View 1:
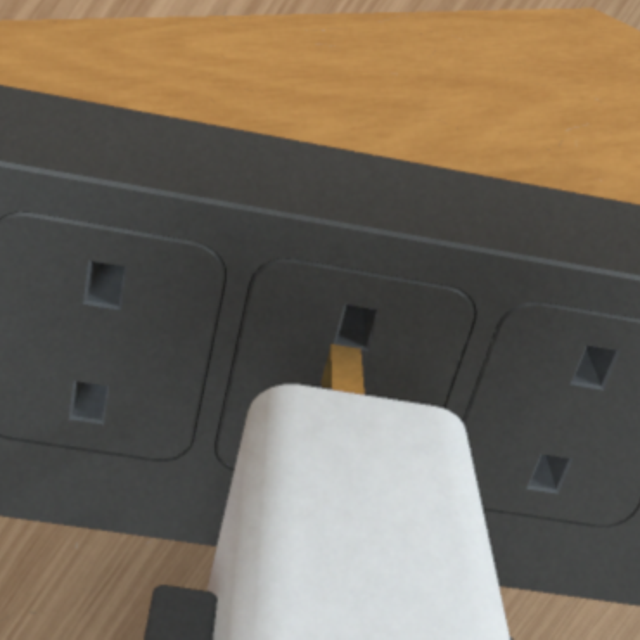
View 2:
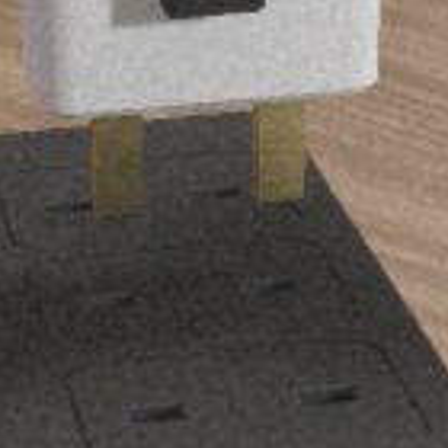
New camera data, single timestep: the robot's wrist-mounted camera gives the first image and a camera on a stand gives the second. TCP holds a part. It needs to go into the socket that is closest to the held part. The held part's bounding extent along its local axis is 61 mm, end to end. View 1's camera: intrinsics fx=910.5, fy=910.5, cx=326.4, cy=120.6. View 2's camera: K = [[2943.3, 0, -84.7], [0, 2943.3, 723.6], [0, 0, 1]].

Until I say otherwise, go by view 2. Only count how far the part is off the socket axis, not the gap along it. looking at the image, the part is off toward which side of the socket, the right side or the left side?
the right side

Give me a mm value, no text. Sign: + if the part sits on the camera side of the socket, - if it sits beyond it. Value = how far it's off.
-3.5

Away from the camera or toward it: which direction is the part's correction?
Toward the camera.

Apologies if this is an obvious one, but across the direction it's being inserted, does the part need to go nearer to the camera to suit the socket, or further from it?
nearer
